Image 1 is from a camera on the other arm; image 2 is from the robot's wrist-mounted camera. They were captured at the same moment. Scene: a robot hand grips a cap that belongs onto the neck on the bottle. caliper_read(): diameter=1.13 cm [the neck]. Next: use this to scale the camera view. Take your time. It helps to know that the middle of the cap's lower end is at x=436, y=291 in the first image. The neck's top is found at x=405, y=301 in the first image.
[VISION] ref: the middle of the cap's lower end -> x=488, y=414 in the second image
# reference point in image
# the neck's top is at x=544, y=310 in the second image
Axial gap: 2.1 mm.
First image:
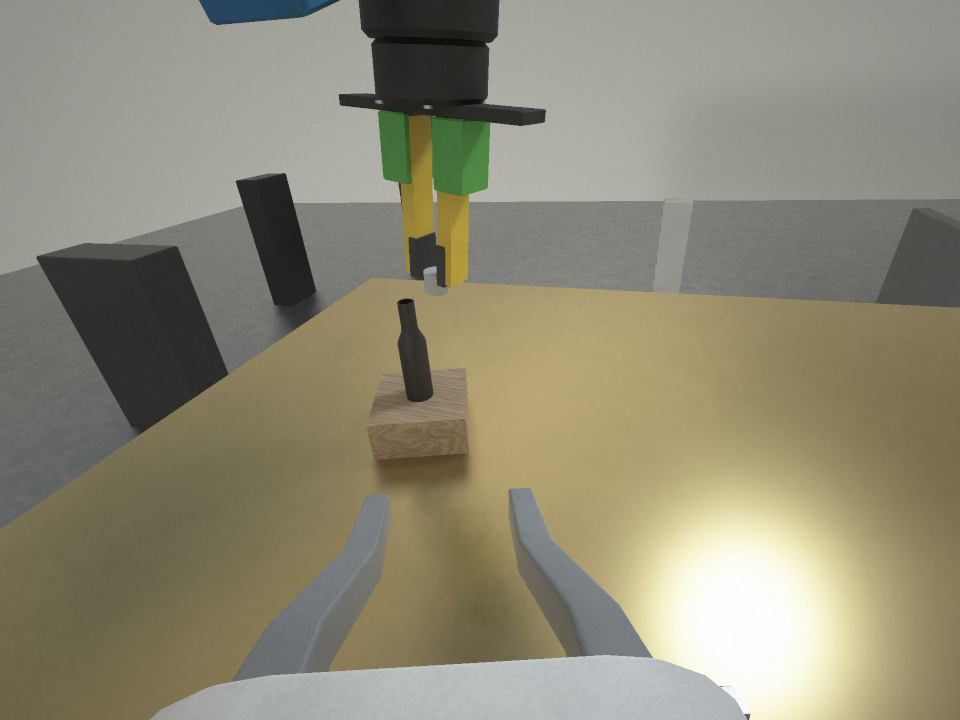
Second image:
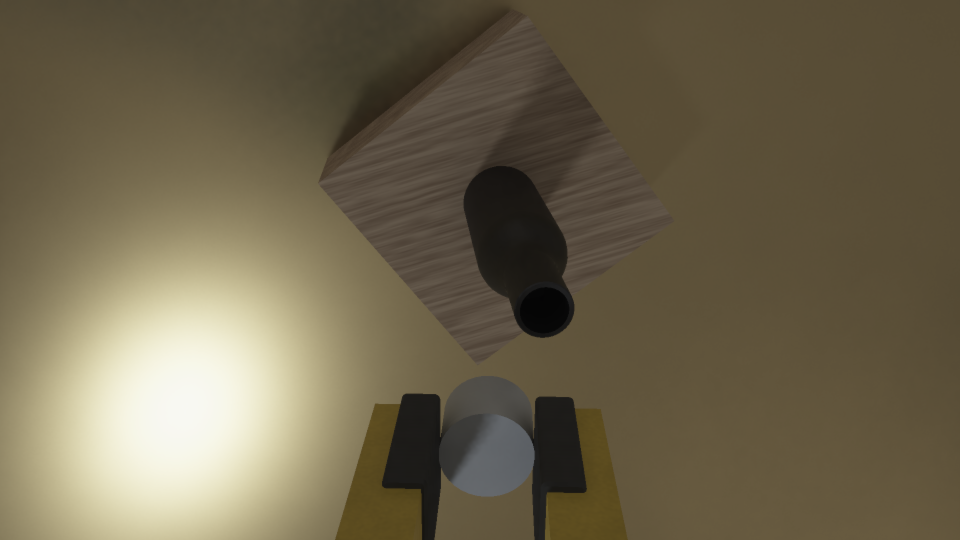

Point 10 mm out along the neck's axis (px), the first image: x=403, y=287
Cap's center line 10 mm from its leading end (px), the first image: x=436, y=277
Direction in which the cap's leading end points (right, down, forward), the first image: [-0.03, 0.83, 0.55]
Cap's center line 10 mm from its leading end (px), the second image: x=487, y=442
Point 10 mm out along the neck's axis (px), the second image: x=553, y=332
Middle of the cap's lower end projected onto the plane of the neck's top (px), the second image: x=487, y=408
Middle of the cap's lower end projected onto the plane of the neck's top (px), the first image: x=437, y=294
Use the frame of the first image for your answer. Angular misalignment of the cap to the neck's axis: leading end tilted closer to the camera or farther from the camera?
Farther
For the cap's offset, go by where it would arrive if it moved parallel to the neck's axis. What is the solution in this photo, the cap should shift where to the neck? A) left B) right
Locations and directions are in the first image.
A
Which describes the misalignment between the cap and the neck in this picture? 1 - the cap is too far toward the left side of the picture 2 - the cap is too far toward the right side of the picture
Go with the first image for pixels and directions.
2
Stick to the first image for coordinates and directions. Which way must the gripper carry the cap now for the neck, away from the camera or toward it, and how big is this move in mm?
Toward the camera, 6.6 mm.
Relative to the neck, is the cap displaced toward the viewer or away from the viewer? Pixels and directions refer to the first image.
Away from the viewer
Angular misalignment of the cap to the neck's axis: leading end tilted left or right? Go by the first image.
Left
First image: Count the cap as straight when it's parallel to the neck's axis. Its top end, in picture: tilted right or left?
right
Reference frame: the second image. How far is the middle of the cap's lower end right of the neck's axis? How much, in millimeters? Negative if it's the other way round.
-15.4
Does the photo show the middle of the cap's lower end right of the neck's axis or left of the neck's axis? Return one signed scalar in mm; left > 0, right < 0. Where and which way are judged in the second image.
15.4
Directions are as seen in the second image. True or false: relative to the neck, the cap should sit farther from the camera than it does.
False
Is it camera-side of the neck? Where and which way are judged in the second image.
No.
